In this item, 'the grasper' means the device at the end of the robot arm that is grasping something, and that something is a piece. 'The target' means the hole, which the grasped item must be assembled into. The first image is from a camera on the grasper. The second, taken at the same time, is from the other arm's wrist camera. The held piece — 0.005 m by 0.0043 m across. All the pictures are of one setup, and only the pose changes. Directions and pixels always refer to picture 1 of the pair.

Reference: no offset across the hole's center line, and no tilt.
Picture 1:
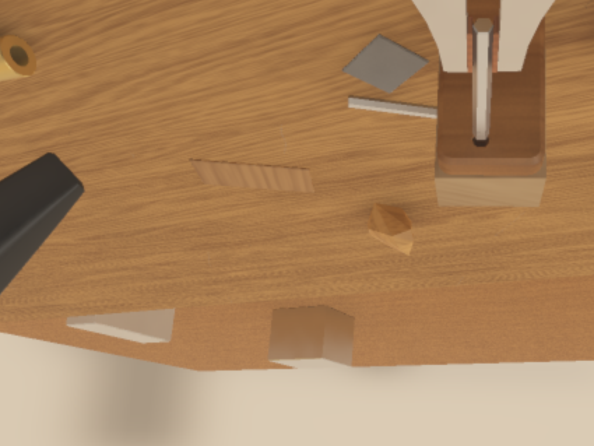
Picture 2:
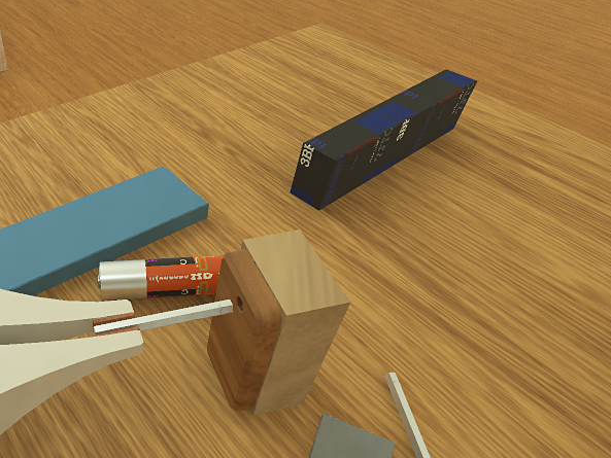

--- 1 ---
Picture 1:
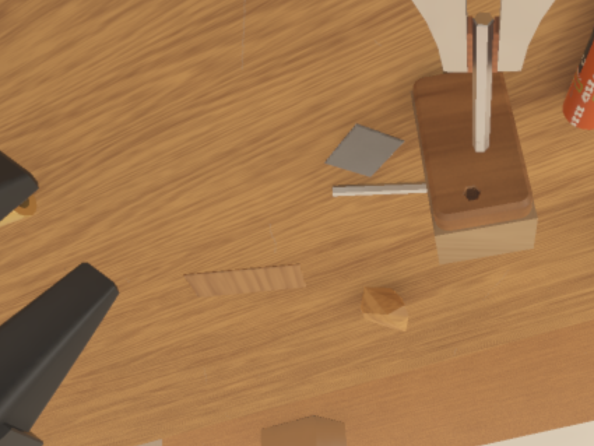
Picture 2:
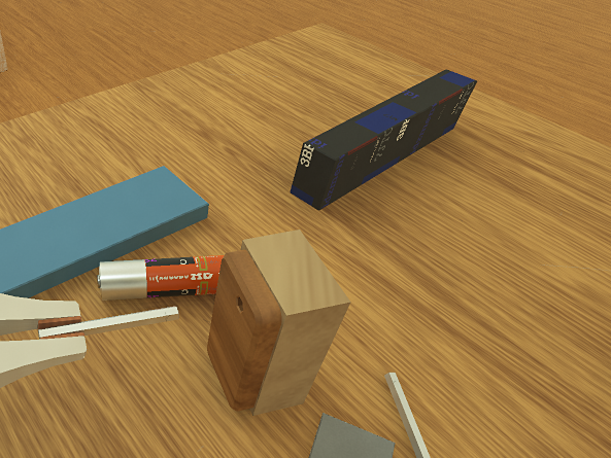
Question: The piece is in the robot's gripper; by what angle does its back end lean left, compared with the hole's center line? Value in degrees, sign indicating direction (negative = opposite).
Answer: -2
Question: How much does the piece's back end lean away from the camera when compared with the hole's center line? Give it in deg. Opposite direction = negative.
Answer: 0

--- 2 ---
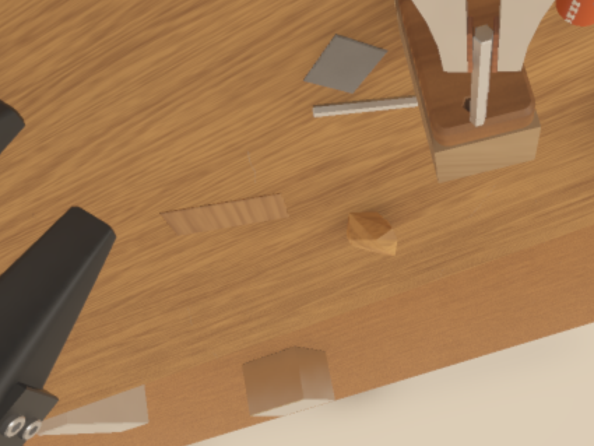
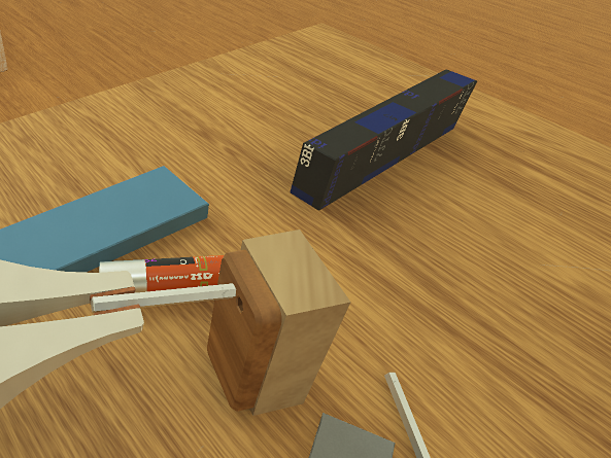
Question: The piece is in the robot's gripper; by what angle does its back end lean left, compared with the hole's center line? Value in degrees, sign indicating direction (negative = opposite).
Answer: -1
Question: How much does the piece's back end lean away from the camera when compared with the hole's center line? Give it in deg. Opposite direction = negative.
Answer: -8

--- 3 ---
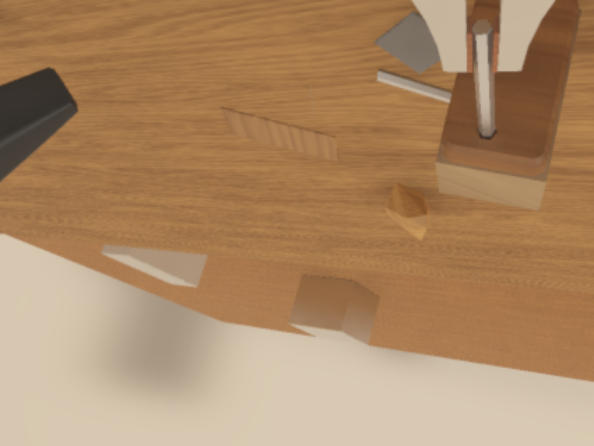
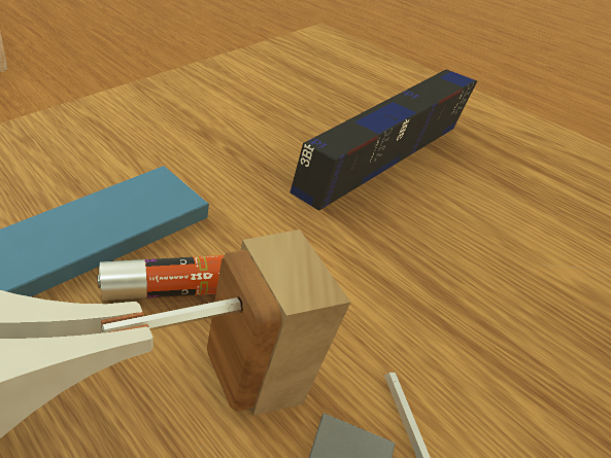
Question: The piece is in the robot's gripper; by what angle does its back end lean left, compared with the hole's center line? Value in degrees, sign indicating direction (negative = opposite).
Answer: 3
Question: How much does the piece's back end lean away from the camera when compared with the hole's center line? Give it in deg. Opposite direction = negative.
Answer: -2

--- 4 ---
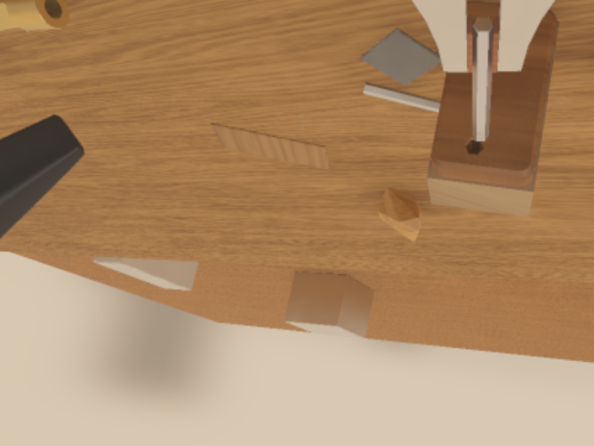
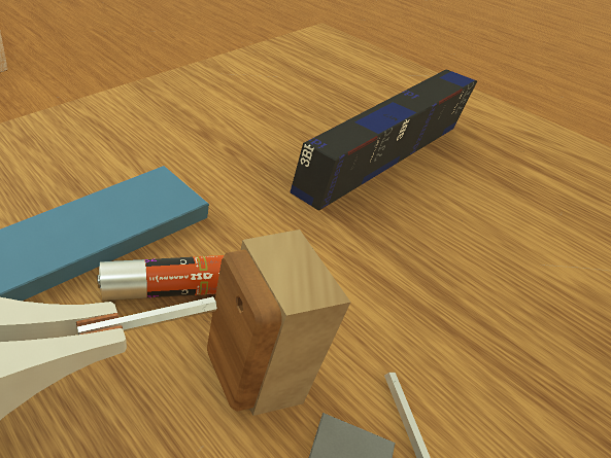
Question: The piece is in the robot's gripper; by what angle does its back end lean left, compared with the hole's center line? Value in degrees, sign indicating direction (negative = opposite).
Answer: 0
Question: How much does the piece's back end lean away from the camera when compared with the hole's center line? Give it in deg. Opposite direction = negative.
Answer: 2
